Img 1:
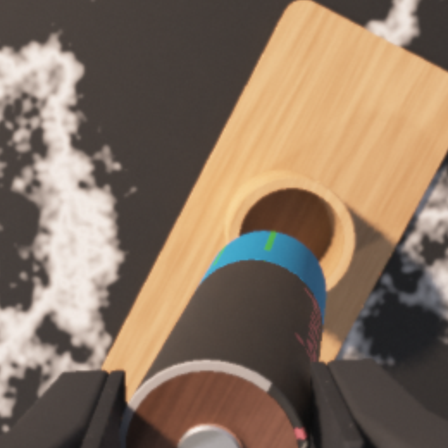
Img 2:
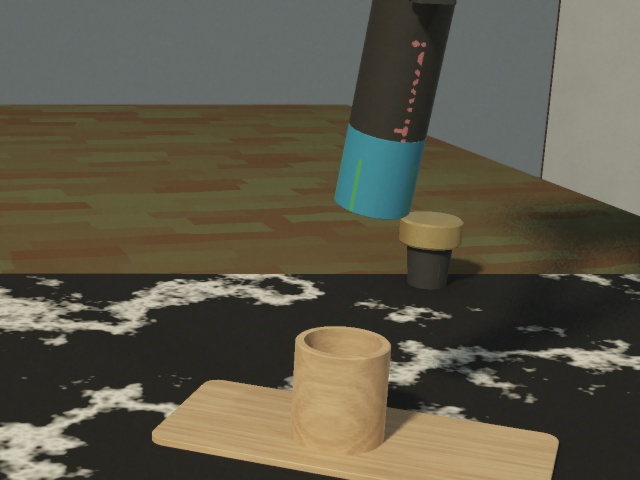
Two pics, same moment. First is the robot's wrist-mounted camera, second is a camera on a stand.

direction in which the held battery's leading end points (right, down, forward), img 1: [0.16, -0.21, 0.97]
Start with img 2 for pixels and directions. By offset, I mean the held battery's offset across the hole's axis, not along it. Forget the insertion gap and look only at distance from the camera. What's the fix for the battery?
Move it away from the camera.
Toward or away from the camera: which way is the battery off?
Toward the camera
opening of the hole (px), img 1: (291,240)
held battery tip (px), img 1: (265,289)
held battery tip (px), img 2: (371,205)
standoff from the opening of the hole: 42 mm
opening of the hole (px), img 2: (343,341)
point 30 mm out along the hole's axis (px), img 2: (349,241)
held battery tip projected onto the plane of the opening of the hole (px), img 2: (361,350)
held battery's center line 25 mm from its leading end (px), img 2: (389,118)
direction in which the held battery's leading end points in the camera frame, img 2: [-0.17, 0.92, 0.36]
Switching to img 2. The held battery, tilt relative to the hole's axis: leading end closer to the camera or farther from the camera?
farther
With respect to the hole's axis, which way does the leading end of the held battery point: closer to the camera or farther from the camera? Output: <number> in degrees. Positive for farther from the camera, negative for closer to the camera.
7
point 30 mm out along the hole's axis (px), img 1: (304,259)
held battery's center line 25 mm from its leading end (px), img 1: (251,332)
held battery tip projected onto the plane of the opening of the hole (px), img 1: (254,257)
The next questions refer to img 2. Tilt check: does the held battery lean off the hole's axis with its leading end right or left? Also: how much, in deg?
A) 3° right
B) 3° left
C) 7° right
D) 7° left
D
